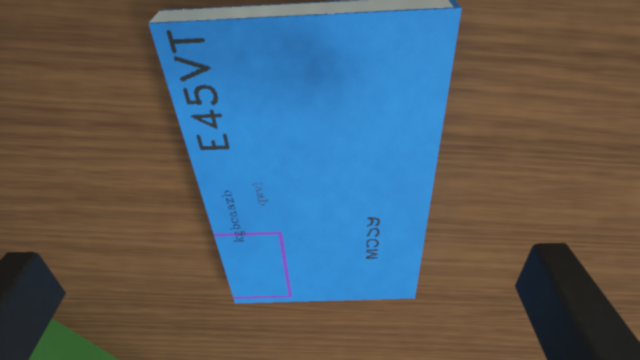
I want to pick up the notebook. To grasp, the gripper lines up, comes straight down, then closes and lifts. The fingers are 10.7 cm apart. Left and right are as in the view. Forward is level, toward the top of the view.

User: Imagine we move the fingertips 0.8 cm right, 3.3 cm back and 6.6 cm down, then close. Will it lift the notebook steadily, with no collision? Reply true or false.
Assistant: true

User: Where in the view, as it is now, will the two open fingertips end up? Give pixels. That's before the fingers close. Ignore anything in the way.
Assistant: (186, 192) and (454, 186)

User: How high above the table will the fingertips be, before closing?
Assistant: 0.8 cm

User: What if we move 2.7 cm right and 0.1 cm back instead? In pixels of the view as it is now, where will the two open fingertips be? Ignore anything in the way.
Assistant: (171, 278) and (639, 271)

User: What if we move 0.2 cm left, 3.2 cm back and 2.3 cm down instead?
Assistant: (123, 277) and (459, 272)

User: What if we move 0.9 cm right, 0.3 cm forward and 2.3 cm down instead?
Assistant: (125, 196) and (528, 188)
